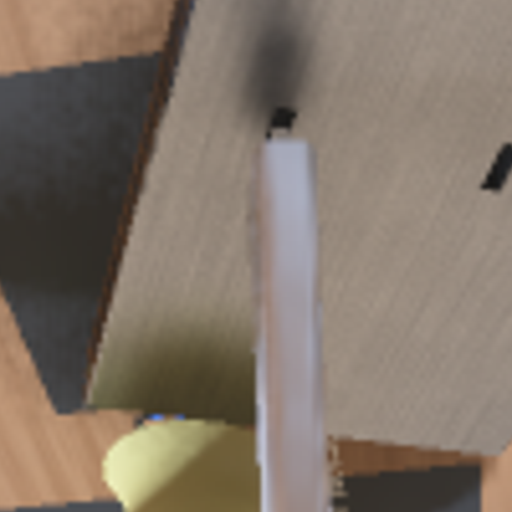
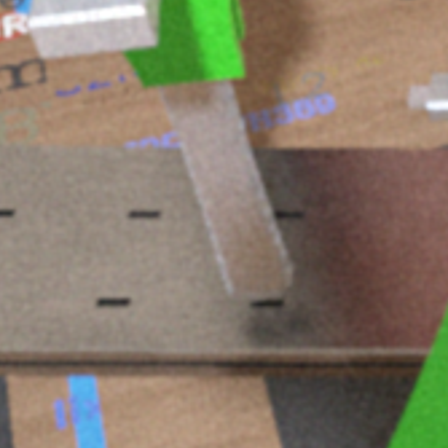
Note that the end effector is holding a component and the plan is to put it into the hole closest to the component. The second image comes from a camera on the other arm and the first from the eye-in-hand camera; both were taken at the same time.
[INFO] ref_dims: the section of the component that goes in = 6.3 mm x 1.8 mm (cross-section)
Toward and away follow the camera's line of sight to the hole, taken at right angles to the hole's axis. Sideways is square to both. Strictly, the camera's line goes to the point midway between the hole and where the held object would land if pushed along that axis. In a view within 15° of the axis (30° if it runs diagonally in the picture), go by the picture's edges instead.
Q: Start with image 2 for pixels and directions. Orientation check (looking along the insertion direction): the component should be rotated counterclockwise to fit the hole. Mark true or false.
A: False
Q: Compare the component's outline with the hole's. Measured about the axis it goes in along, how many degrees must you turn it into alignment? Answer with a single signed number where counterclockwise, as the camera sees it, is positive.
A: -11 degrees
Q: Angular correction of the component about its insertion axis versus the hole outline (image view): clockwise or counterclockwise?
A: clockwise
